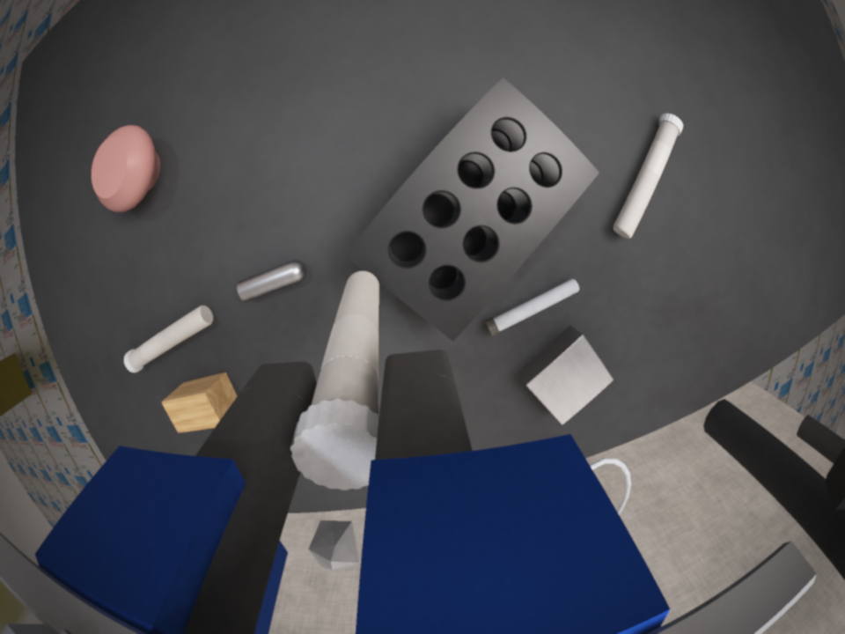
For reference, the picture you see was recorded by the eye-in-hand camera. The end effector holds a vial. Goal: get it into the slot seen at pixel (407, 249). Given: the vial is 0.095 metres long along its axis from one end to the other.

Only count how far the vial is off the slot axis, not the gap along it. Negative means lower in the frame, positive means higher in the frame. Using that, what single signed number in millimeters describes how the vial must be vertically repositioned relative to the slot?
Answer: +13.9 mm
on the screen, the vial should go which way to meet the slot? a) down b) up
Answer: b
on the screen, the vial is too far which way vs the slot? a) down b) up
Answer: a
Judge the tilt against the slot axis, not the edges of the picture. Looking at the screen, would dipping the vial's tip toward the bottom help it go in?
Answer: Yes
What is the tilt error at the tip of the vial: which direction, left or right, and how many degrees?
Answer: Left, 4°
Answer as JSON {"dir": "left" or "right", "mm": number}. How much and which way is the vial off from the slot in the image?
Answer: {"dir": "left", "mm": 18.7}
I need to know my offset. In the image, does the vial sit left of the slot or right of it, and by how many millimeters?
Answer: Left of it, 18.7 mm
